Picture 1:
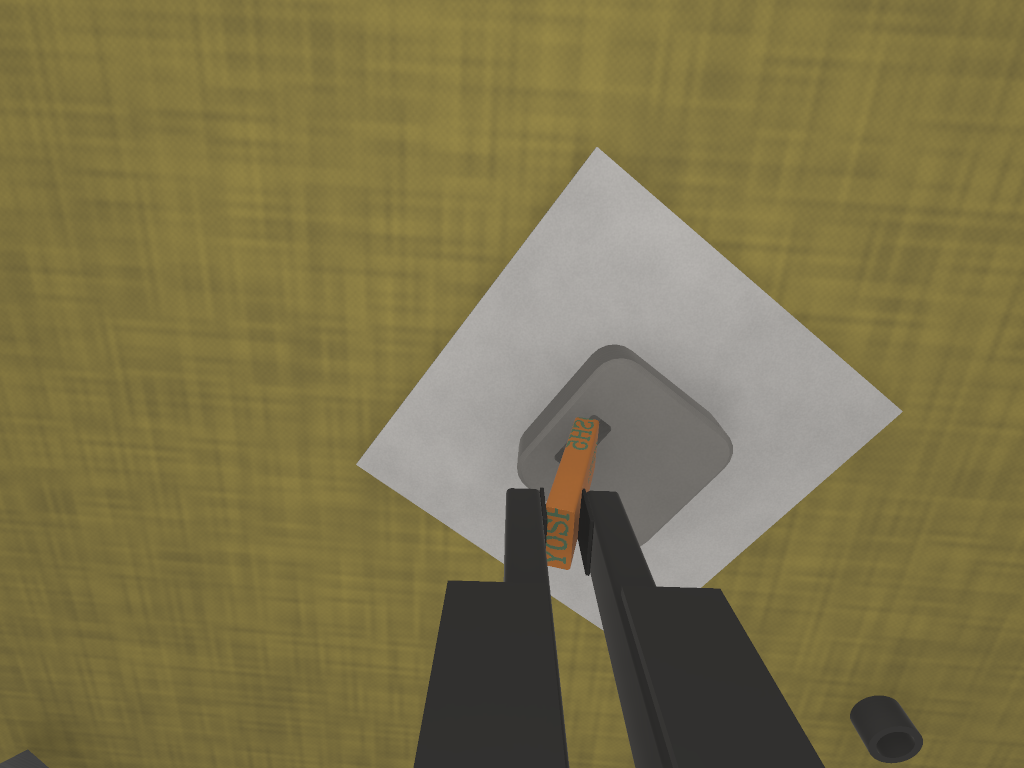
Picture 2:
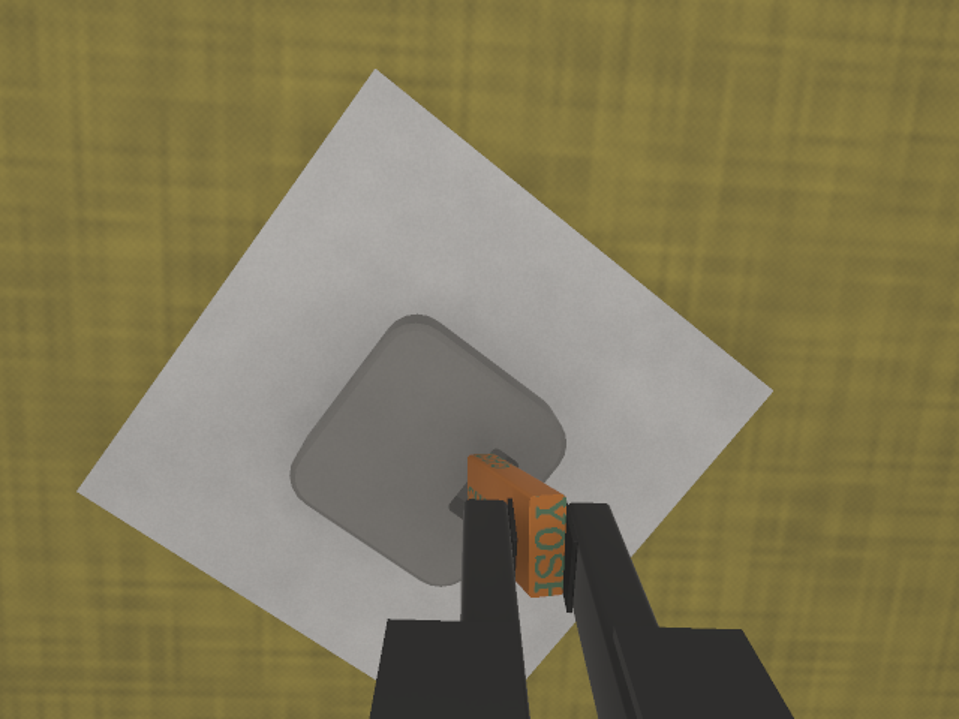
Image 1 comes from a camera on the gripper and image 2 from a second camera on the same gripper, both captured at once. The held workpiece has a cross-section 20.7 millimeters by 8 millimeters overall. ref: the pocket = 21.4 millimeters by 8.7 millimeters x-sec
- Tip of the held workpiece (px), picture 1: (585, 444)
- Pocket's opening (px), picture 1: (582, 443)
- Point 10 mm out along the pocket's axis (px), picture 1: (584, 457)
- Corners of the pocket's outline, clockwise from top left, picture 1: (593, 413), (613, 428), (572, 472), (552, 458)
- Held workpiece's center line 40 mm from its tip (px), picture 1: (561, 525)
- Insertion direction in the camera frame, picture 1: [0.05, -0.34, 0.94]
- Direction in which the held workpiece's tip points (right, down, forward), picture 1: [0.27, -0.45, 0.85]
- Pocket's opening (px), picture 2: (483, 486)
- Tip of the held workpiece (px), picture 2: (481, 492)
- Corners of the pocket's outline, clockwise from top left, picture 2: (495, 446), (521, 465), (471, 525), (446, 508)
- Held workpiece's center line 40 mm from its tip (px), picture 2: (537, 538)
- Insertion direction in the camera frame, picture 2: [-0.05, -0.21, 0.98]
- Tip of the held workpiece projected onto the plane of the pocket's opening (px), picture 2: (481, 489)
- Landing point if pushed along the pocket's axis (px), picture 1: (584, 441)
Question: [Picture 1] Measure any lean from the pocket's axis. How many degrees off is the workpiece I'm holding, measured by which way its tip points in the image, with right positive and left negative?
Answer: 14°
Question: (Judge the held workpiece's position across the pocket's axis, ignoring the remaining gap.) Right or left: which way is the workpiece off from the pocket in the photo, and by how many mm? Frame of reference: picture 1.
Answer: Right, 1 mm
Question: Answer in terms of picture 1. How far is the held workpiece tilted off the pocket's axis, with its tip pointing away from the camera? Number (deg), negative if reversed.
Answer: -6
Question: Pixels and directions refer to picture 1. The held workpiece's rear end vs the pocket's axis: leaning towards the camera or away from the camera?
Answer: Away
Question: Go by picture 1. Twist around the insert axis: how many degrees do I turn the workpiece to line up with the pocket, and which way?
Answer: 36°, clockwise
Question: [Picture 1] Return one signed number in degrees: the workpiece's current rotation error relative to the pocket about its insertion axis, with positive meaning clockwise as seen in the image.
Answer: -36
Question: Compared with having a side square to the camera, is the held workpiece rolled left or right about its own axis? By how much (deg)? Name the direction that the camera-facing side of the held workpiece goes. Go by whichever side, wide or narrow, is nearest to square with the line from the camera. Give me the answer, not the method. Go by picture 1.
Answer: Left, 9°
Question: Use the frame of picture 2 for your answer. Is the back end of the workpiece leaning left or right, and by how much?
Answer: Right, 14°
